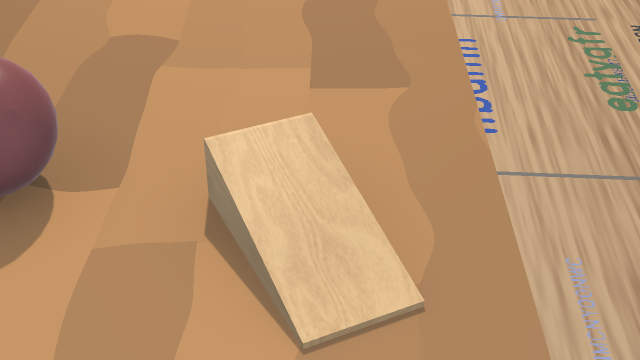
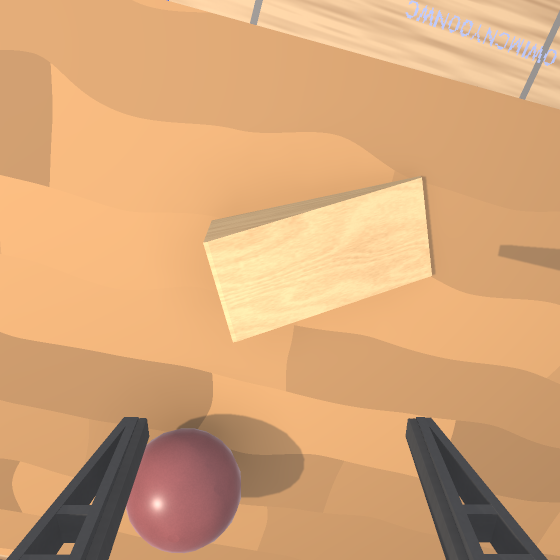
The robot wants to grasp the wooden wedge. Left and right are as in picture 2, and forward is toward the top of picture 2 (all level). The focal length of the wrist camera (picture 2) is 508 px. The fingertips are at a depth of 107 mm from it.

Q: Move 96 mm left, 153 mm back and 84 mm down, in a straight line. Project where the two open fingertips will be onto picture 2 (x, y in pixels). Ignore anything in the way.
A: [24, 558] and [135, 558]

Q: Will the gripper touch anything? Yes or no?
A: No

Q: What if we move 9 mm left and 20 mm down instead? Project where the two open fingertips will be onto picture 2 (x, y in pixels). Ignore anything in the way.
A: [129, 371] and [349, 371]

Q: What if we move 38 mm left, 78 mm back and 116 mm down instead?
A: [142, 390] and [254, 390]

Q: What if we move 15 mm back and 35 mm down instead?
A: [182, 384] and [372, 384]

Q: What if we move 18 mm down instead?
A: [165, 377] and [389, 377]
